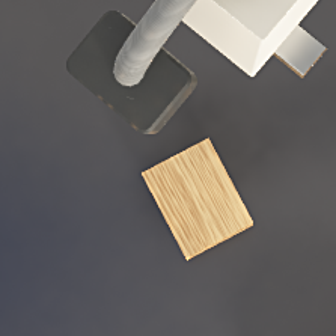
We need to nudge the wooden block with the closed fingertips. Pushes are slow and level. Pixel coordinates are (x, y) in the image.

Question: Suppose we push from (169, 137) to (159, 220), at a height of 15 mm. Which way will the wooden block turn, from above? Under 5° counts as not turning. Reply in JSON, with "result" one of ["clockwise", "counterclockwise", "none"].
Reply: {"result": "counterclockwise"}
